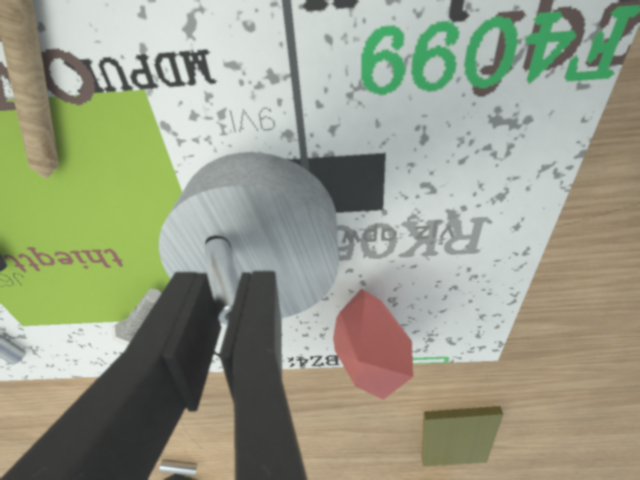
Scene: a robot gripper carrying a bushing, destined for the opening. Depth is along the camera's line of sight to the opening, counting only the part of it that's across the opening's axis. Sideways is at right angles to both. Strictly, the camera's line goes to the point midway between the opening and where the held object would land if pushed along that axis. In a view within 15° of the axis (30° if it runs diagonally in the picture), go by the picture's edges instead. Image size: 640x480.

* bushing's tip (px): [217, 248]
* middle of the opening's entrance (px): [218, 245]
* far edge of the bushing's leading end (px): [214, 258]
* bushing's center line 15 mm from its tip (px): [226, 287]
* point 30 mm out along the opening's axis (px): [185, 334]
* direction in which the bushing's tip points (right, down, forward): [-0.36, -0.63, 0.68]
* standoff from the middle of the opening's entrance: 1.4 mm
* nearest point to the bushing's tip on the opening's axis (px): [216, 248]
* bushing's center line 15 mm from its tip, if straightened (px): [202, 288]
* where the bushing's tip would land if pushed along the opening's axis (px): [218, 245]
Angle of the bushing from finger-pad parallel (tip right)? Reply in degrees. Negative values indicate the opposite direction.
-21.3
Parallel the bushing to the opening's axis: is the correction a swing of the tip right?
yes
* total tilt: 21.7°
